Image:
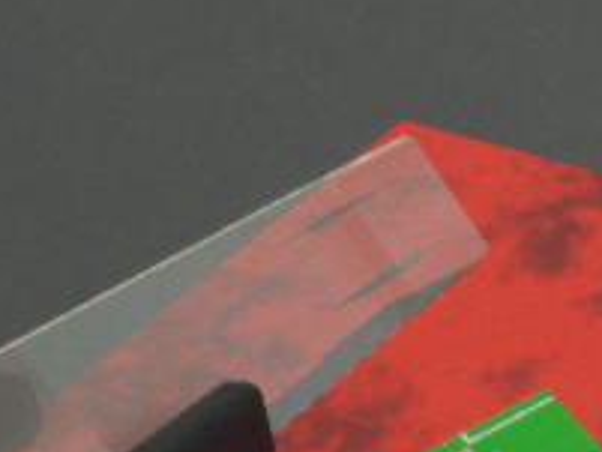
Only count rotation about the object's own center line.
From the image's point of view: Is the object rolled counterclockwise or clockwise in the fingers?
counterclockwise
